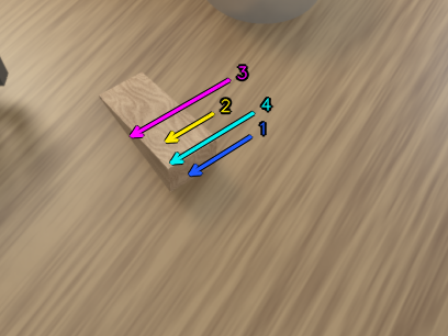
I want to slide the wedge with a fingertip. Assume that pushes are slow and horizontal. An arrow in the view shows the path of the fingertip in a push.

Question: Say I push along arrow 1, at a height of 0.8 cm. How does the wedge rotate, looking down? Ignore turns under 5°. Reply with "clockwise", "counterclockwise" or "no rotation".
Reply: clockwise

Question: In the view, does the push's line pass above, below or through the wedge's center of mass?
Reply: Below it

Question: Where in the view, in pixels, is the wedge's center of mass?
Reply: (164, 134)

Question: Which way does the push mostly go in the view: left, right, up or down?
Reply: left

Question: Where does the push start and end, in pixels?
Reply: From (250, 136) to (190, 174)
